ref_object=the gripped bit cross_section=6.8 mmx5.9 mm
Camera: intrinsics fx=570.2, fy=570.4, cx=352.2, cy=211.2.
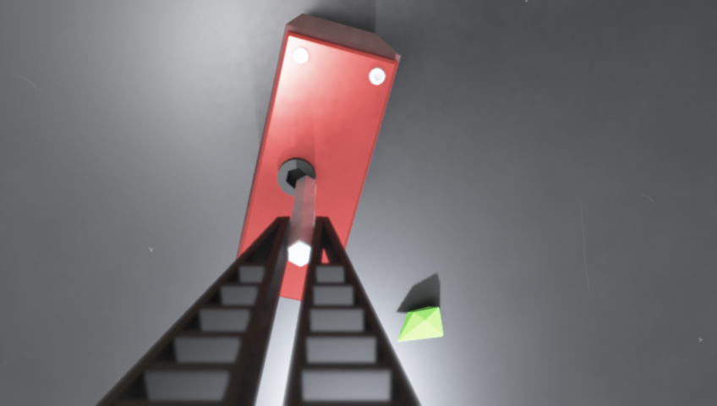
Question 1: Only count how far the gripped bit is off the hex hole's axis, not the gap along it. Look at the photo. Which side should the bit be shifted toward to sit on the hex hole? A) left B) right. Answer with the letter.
A
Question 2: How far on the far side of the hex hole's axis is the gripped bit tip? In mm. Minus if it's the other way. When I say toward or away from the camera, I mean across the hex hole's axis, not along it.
+1
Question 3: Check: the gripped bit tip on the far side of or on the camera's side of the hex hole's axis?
far side
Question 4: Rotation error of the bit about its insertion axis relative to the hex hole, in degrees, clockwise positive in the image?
-15
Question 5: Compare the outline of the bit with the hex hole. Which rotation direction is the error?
Counterclockwise
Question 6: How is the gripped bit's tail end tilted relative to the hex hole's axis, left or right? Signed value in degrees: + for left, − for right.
-1
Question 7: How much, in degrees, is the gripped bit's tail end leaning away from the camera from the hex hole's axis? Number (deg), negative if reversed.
-1
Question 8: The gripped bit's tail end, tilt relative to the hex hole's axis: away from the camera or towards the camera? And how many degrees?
towards, 1°
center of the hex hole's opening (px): (296, 178)
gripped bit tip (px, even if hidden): (306, 185)
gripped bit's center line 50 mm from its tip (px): (300, 248)
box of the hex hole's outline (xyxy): [286, 168, 307, 188]
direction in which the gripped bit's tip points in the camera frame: [-0.05, -0.34, 0.94]
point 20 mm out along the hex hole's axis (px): (292, 199)
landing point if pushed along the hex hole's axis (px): (306, 183)
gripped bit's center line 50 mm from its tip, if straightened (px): (297, 251)
